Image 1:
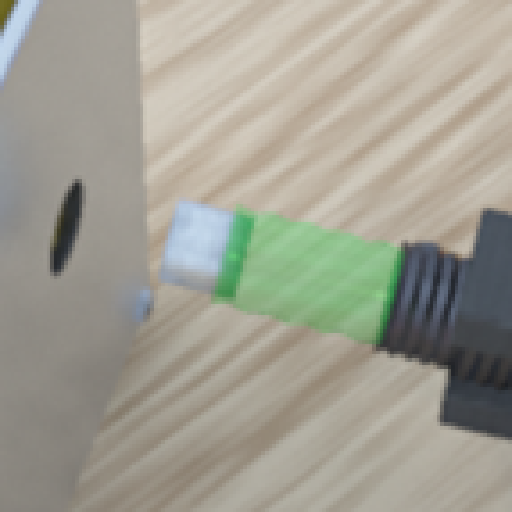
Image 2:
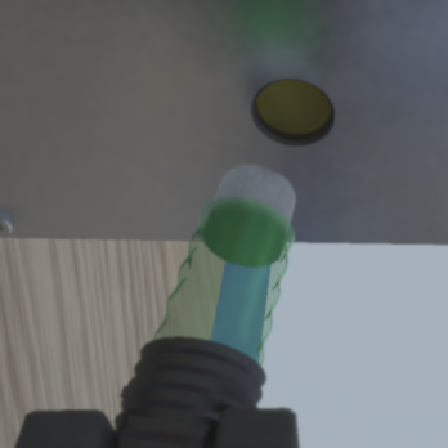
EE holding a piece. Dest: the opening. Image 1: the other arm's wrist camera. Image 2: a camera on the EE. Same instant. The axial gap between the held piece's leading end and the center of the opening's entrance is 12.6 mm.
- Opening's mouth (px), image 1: [67, 227]
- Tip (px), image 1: [168, 239]
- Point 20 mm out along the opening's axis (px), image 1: [208, 263]
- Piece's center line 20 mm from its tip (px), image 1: [309, 275]
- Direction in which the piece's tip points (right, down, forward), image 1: [-0.97, -0.25, 0.00]
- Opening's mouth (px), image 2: [293, 114]
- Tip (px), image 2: [259, 190]
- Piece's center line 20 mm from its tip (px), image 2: [226, 295]
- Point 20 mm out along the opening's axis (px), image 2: [284, 198]
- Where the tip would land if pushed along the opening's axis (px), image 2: [266, 139]
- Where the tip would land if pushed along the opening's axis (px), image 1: [82, 217]
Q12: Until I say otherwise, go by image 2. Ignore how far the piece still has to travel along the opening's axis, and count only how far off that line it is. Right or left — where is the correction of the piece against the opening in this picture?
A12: Right
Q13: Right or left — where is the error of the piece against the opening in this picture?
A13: Left
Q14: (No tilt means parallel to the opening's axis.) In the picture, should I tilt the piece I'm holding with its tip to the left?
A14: Yes
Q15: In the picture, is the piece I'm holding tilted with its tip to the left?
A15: No
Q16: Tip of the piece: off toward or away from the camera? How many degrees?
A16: Toward, 5.8°
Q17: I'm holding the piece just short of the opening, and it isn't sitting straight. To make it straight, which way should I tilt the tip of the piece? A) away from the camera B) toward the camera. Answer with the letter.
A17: A
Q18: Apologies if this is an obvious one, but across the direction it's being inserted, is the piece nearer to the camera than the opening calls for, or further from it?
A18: further
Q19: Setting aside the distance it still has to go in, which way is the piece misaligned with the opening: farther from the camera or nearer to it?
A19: Farther
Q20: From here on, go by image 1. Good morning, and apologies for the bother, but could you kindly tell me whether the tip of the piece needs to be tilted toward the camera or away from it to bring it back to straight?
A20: Away
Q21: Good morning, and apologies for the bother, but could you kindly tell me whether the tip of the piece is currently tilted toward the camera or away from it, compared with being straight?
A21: Toward
